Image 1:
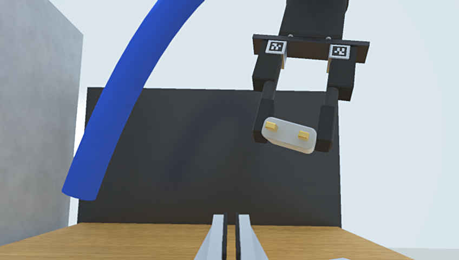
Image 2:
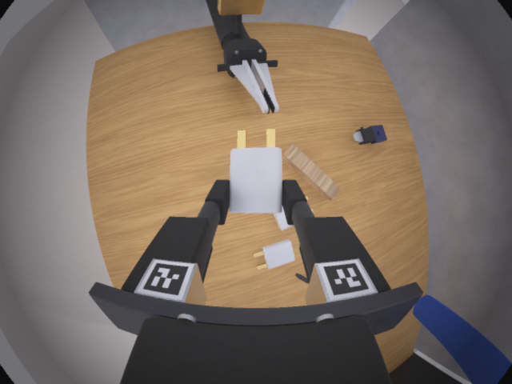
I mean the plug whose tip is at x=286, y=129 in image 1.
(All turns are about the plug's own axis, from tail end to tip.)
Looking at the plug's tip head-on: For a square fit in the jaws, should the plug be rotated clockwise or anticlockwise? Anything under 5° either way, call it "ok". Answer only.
Anticlockwise

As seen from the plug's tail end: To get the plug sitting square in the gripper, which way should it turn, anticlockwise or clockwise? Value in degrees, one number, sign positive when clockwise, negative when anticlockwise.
8

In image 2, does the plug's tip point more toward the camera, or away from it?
Away

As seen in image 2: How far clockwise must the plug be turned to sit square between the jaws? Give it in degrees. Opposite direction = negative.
8
